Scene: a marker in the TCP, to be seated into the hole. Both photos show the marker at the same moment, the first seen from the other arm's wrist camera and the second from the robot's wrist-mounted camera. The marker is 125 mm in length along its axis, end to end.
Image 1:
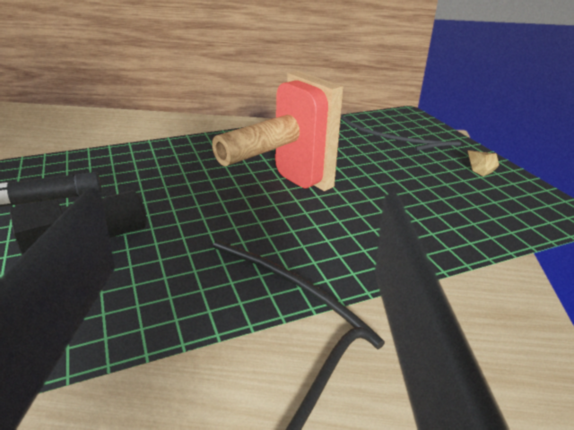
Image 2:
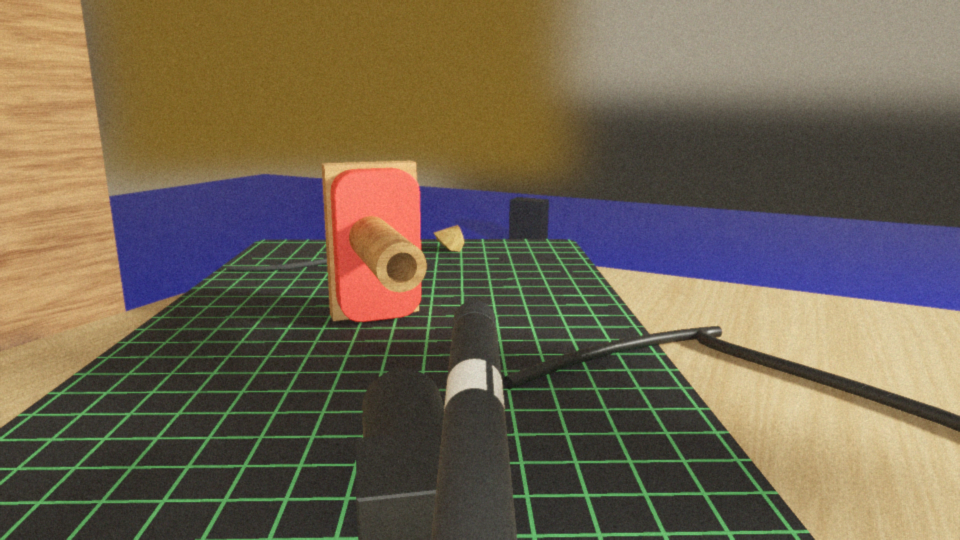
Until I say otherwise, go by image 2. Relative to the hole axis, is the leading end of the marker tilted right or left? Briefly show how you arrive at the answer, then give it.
Leading end at (474, 319)
50 mm back along its center line: (474, 395)
If it were straight, that would be at (556, 392)
The difference has a component of 76.4 px left
At about 4.26 px/mm, that's 76.4 / 4.26 = 17.9 mm
Its tail end leans asin(17.9 / 50) = 21° that way, so its leading end points right
So: Right
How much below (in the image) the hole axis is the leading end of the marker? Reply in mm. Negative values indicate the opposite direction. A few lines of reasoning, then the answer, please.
Leading end at (474, 319), hole at (401, 267)
Gap along the axis ≈ 82.1 mm
Pushed straight in, it lands at (402, 254)
Its miss has a component of 12.8 px up in the image
Scale that way ≈ 2.38 px/mm
Offset = 12.8 / 2.38 = 5.4 mm
So: -5.4
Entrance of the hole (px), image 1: (221, 151)
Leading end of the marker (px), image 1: (99, 182)
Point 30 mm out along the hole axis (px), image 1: (181, 163)
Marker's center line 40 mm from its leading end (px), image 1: (20, 192)
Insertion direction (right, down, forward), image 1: [0.75, -0.35, 0.56]
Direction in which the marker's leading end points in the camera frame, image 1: [0.94, -0.16, 0.31]
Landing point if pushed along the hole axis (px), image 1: (221, 143)
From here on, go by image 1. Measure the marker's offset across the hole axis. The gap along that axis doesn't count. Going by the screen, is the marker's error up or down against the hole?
The error is up on the screen.
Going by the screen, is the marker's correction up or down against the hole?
The correction is down on the screen.
